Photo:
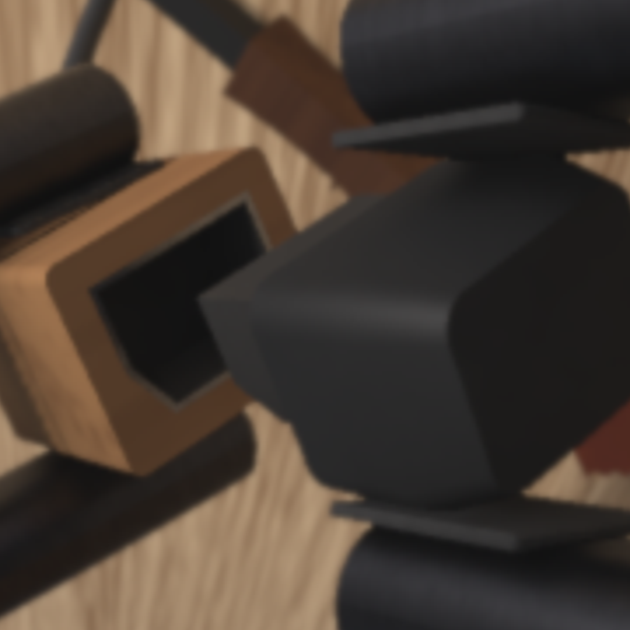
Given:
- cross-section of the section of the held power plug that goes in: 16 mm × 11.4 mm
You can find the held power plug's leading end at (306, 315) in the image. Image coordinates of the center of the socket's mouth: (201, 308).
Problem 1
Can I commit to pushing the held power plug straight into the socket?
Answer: Yes. It's lined up and straight, so slide it straight in.
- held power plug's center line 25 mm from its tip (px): (545, 333)
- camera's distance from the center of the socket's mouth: 11.8 cm
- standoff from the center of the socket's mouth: 15.0 mm
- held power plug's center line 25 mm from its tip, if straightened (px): (545, 332)
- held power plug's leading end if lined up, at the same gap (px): (306, 315)
